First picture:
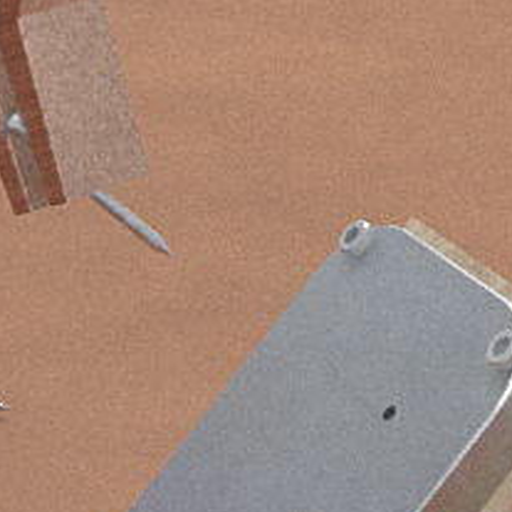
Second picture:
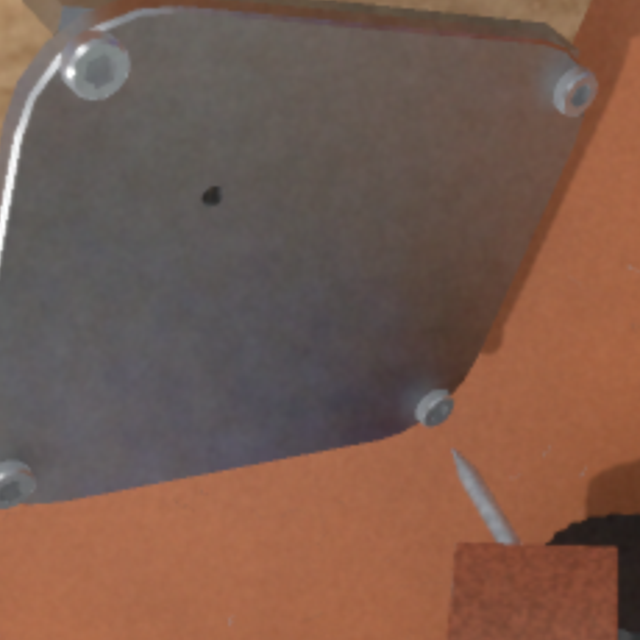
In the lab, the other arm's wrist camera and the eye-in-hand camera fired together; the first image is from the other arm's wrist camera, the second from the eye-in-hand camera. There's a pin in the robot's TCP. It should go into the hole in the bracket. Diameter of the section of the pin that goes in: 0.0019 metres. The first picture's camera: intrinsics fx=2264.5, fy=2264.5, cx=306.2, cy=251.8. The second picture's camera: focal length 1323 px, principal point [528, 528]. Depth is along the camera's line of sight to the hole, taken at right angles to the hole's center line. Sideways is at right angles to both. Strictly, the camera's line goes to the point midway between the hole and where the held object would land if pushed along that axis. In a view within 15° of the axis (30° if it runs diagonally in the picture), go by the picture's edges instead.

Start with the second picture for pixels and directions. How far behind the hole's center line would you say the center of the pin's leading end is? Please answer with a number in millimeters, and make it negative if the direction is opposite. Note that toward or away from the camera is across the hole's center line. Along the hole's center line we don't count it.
+0.2
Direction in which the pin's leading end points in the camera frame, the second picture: [-0.49, -0.81, 0.31]
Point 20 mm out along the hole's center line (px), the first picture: [287, 337]
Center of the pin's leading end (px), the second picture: [453, 448]
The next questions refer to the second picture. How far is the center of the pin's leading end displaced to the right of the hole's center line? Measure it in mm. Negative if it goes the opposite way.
+0.5
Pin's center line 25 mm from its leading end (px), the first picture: [23, 132]
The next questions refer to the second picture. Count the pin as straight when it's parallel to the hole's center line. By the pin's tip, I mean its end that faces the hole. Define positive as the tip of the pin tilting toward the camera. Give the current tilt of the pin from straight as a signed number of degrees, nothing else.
6
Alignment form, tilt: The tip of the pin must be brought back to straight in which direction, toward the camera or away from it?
The tip must be brought back 6° away from the camera.
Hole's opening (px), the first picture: [389, 413]
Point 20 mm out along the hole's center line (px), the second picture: [321, 313]
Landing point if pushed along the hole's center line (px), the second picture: [217, 194]
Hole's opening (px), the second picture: [212, 196]
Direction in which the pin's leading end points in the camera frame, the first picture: [0.73, 0.62, 0.28]
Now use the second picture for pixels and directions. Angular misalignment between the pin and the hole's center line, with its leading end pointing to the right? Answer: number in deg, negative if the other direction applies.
+11
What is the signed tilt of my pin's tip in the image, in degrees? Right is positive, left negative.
11°
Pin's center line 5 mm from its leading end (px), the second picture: [480, 494]
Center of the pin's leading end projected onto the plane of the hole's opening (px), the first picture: [387, 416]
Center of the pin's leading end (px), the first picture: [173, 256]
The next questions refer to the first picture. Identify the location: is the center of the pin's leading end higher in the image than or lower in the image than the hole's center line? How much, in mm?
Lower, 0.4 mm
